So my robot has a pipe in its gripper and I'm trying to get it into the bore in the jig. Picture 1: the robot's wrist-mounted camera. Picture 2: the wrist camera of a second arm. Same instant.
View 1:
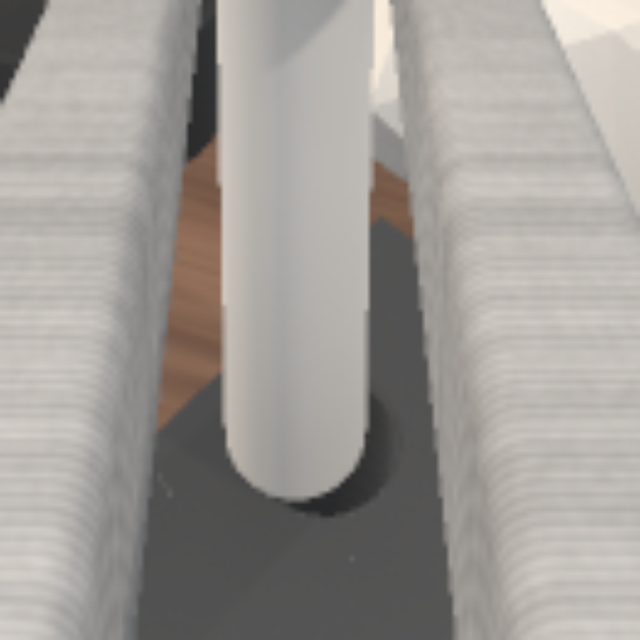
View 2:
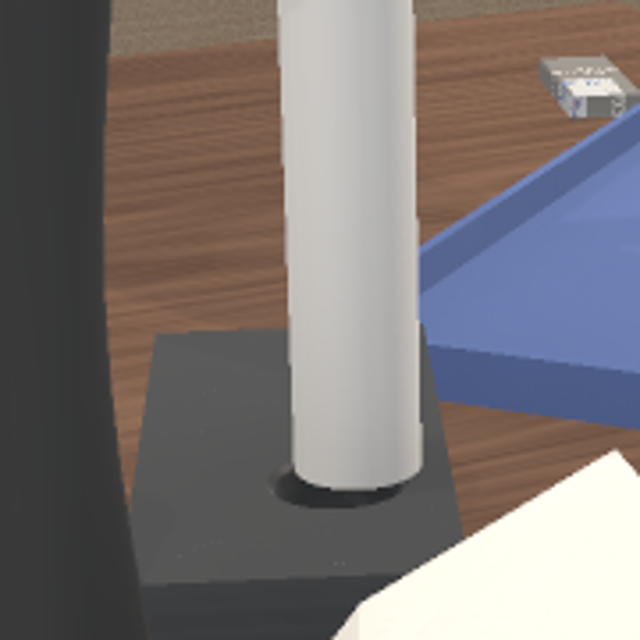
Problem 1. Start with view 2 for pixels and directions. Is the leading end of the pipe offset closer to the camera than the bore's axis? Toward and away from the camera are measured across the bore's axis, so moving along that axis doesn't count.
No
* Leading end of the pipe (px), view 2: [357, 464]
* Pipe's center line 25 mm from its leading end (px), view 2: [352, 269]
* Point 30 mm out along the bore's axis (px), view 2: [331, 244]
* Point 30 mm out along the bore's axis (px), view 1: [326, 216]
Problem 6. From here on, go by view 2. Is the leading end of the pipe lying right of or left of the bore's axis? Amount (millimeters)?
2.5 mm right
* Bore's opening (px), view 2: [338, 480]
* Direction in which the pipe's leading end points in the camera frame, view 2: [0.01, 0.95, 0.31]
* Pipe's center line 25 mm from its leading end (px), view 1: [295, 244]
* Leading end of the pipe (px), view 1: [295, 426]
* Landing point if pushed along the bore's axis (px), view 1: [295, 434]
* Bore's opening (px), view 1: [324, 435]
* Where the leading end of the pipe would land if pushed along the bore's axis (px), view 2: [358, 473]
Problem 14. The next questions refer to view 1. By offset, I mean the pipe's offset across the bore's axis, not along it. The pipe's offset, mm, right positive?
-3.2 mm
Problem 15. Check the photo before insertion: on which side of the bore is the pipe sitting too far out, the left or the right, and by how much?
The left, 3.2 mm
